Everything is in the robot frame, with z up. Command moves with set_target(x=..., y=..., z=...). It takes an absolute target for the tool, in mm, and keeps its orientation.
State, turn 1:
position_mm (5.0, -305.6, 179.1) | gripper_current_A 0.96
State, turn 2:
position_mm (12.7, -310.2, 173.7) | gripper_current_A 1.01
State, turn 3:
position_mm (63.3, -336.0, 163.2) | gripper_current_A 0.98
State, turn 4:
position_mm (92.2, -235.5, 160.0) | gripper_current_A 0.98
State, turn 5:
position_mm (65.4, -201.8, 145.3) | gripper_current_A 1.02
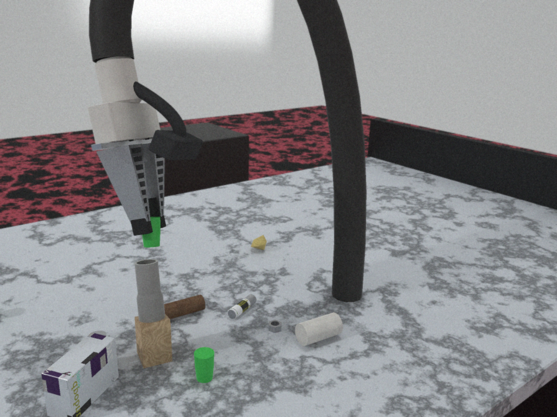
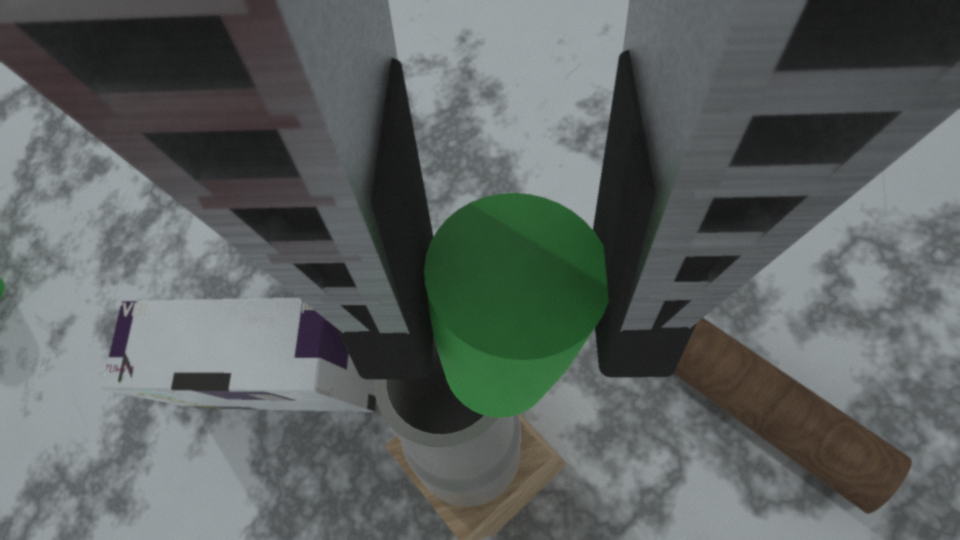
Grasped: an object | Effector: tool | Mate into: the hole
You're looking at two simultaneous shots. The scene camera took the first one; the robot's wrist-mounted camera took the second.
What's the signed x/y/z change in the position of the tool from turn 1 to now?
(60.4, 103.8, -33.8)
